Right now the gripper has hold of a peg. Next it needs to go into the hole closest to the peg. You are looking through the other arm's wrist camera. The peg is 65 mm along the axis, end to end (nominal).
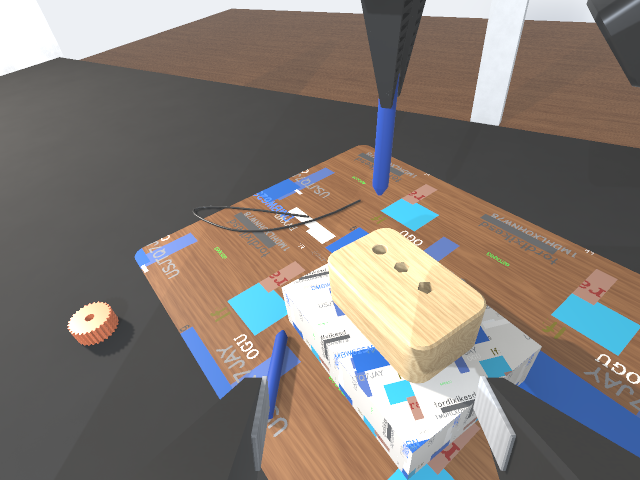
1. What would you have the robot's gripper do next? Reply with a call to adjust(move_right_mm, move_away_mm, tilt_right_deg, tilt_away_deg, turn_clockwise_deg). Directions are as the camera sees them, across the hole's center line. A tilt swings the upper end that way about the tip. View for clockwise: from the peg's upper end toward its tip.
adjust(0.9, 0.4, -4, -10, 0)
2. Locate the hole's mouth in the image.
(379, 249)
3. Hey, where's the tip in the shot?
(379, 194)
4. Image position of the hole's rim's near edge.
(379, 254)
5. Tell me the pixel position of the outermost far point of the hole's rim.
(380, 244)
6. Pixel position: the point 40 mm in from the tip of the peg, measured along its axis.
(385, 125)
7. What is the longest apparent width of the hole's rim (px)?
15 px
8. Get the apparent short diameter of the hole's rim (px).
10 px
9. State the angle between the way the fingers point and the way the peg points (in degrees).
11 degrees
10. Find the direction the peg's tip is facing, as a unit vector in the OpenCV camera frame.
[0.00, 0.85, 0.52]
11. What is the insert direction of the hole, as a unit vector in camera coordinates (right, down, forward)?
[0.08, 0.75, 0.66]
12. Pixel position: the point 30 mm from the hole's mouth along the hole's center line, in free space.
(380, 213)
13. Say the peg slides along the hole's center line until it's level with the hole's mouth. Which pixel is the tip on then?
(378, 249)
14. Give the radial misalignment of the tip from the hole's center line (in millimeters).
1 mm
